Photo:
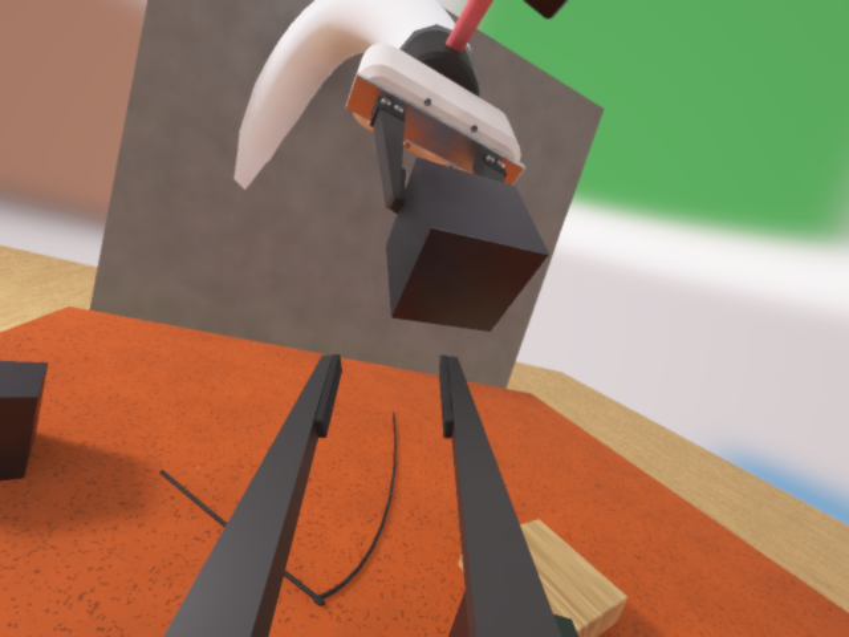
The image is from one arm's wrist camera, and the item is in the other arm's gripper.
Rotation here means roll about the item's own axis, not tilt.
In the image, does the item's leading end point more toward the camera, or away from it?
toward
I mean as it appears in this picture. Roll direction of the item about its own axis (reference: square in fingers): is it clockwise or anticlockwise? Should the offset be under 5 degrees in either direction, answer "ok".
anticlockwise
